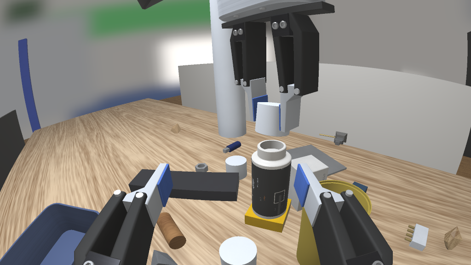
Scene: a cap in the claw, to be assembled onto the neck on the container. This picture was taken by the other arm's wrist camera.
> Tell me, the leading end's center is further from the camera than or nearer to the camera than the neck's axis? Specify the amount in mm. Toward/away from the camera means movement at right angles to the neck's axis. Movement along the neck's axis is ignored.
Hard to tell from this view: somewhere between 8.0 mm nearer and 3.0 mm further. A closer look or another angle would help.
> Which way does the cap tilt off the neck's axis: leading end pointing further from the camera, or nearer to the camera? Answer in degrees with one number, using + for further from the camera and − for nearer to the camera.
-8
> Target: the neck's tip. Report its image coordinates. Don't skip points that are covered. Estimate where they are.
(271, 145)
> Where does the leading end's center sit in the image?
(272, 131)
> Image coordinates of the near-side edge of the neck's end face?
(271, 151)
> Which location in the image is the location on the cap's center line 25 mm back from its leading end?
(274, 106)
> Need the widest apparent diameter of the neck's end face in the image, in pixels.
28 px
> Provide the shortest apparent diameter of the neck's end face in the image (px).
12 px
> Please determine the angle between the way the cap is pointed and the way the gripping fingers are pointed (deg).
13°
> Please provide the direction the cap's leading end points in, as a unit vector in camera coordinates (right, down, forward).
[-0.06, 0.97, 0.23]
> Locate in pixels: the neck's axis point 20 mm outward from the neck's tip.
(272, 126)
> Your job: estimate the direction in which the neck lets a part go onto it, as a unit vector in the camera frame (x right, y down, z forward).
[0.05, 0.94, 0.34]
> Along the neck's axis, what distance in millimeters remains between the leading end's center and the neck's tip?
14.1 mm
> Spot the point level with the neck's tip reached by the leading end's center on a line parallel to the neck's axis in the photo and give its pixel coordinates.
(271, 145)
